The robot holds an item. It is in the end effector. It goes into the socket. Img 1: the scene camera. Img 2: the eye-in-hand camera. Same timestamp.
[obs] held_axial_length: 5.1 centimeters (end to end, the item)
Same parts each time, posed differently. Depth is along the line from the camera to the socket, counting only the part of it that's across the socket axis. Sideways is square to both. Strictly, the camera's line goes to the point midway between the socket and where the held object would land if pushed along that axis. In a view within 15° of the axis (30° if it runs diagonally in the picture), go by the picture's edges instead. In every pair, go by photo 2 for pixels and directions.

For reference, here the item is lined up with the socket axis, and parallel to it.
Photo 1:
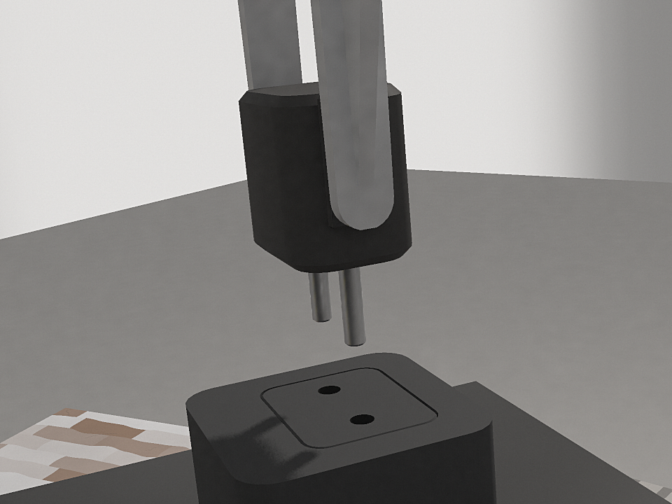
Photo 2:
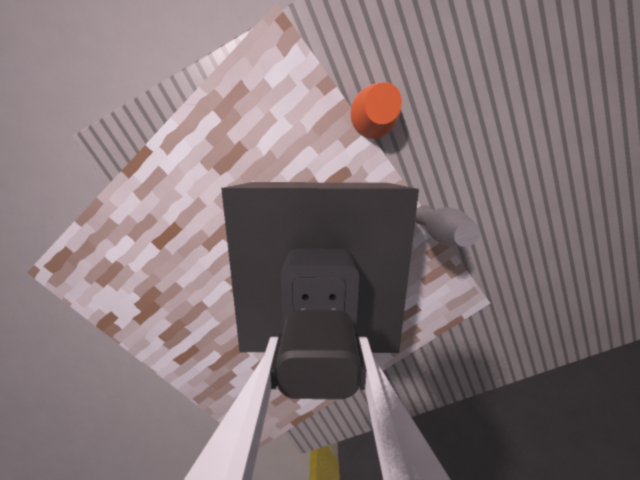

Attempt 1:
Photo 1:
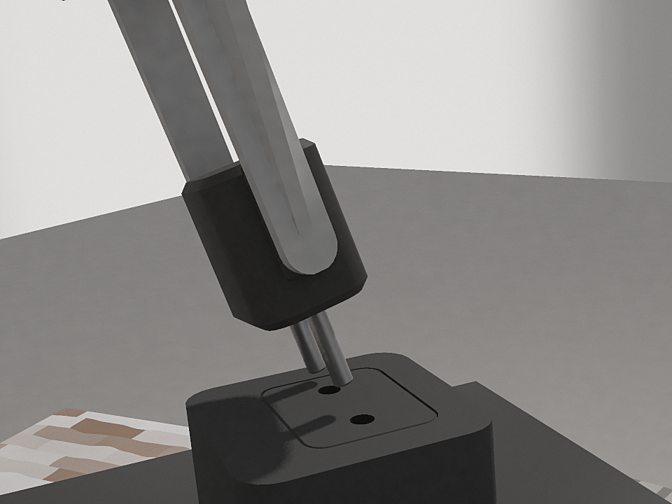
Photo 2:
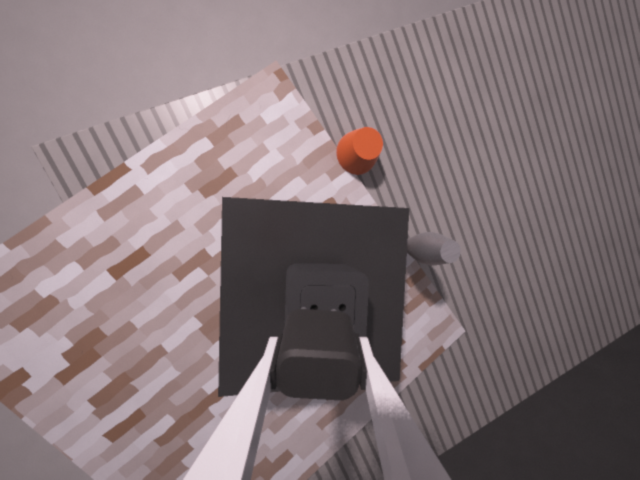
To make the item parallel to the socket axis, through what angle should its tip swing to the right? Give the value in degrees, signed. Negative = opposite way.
-16
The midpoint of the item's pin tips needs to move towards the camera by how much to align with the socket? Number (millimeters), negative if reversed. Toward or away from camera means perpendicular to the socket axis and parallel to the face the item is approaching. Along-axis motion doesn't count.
-4
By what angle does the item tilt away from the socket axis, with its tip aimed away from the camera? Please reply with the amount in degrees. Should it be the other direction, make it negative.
-7
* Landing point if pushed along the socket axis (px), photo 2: [317, 308]
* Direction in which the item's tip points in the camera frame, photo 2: [0.00, -0.28, 0.96]

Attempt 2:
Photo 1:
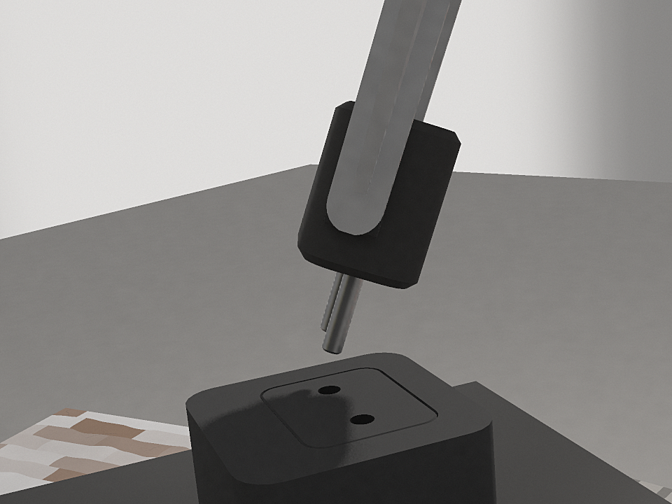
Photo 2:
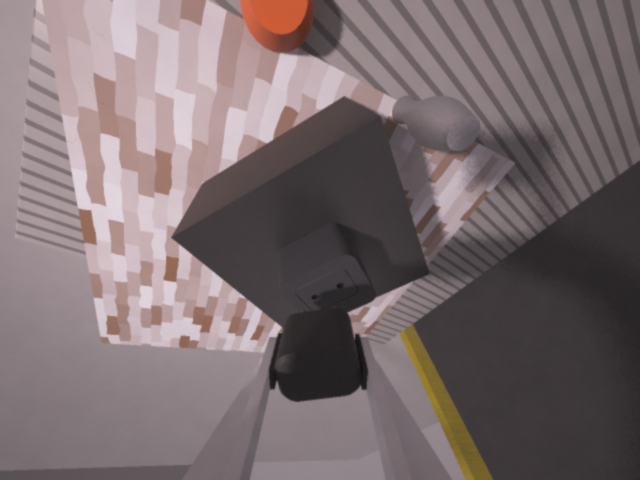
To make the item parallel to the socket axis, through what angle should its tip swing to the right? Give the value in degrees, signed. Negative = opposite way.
-5
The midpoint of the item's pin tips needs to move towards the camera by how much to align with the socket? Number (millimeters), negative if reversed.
2
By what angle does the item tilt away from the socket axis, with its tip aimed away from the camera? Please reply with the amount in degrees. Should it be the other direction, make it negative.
22
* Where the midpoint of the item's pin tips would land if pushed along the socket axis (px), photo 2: [316, 295]
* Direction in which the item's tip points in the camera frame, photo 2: [0.00, -0.28, 0.96]

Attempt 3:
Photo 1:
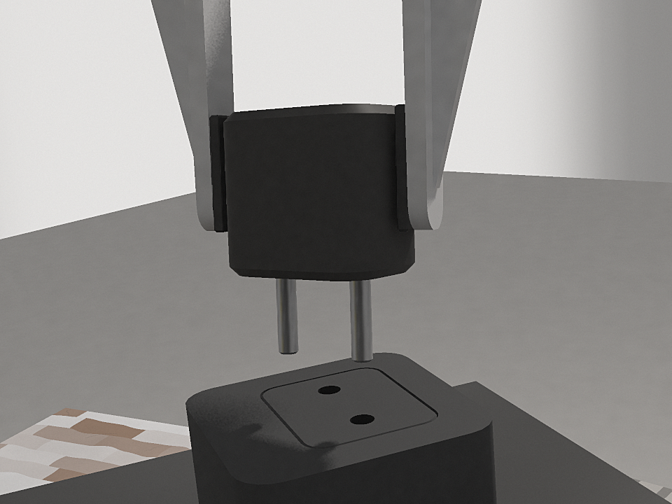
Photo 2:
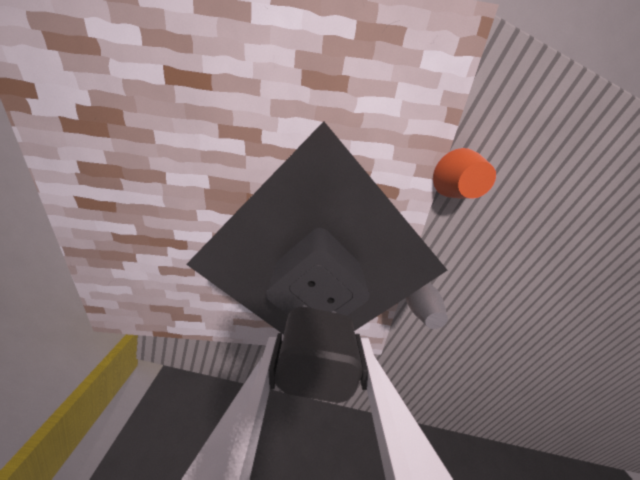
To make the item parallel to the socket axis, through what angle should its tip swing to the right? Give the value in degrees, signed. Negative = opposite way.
0
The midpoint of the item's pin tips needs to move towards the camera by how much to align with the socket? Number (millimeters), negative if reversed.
5
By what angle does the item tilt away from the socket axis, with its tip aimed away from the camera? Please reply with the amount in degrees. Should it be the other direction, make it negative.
9
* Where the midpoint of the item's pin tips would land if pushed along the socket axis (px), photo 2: [318, 297]
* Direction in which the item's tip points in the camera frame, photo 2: [0.00, -0.28, 0.96]

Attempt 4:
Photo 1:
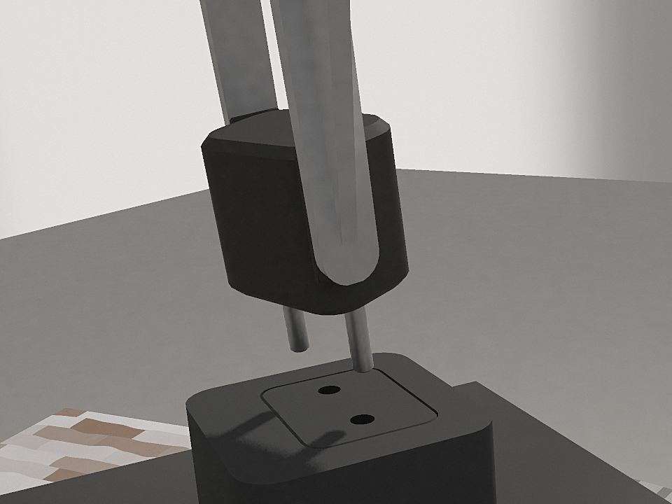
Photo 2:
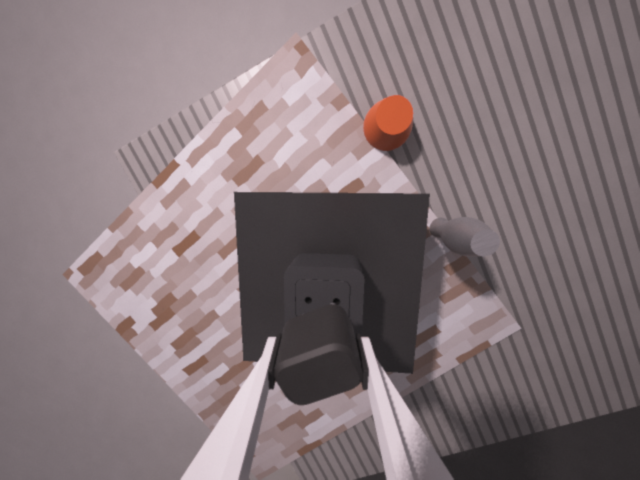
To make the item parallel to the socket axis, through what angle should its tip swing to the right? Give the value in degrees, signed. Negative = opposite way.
6
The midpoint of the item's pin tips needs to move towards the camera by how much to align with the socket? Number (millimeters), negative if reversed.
2
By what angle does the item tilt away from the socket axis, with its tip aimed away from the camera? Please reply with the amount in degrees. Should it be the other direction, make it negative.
-5
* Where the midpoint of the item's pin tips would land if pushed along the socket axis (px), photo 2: [320, 303]
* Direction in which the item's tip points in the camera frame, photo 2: [0.00, -0.28, 0.96]
